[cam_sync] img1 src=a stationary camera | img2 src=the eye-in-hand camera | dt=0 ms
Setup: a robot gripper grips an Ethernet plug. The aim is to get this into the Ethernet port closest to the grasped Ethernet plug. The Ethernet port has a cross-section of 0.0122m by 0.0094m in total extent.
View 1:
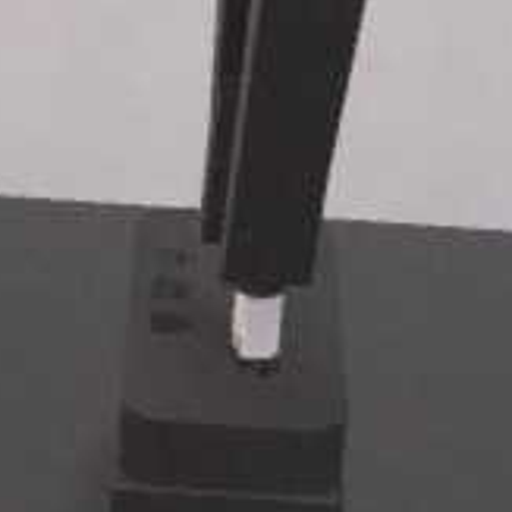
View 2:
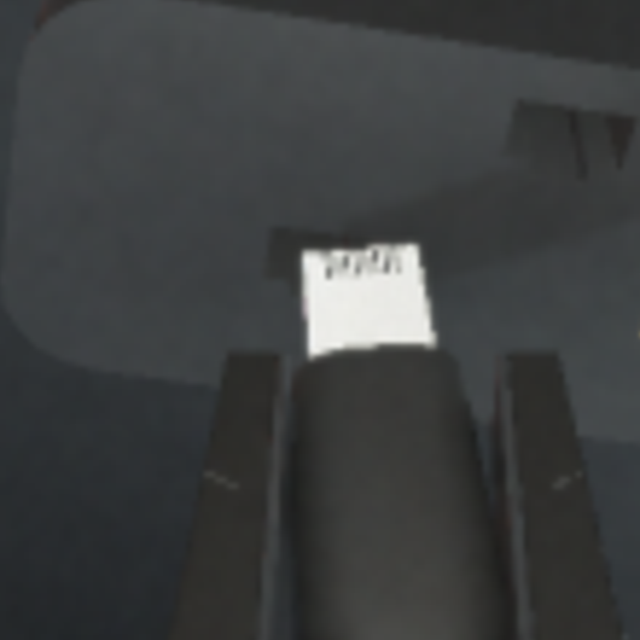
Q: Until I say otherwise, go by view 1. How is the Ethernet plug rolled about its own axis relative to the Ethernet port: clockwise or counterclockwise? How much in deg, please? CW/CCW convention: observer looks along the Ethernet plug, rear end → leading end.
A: 11° counterclockwise
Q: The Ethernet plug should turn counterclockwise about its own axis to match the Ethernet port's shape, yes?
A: no
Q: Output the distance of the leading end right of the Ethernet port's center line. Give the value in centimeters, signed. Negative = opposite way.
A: -0.1
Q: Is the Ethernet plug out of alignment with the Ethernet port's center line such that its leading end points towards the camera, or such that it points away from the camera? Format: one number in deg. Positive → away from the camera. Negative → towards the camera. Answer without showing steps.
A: -6
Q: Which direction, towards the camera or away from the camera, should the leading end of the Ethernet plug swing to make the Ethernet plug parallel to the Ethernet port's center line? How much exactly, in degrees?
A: 6° away
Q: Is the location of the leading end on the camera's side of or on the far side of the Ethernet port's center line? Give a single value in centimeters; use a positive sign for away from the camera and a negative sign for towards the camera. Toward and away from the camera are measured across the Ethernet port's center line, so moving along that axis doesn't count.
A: 0.4
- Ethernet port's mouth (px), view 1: (254, 365)
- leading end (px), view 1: (251, 350)
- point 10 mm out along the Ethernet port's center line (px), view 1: (258, 324)
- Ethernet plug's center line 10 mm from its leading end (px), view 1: (254, 308)
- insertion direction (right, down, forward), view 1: [-0.04, 0.88, 0.48]
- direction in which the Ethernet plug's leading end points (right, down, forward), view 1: [-0.04, 0.92, 0.39]
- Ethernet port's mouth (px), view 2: (324, 260)
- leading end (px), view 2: (360, 271)
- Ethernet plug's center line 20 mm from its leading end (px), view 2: (380, 427)
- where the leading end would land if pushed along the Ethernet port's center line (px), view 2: (360, 258)
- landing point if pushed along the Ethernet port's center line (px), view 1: (250, 358)
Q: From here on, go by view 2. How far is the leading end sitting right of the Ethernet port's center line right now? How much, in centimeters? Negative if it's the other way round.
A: 0.4
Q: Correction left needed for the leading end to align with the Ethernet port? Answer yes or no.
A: yes
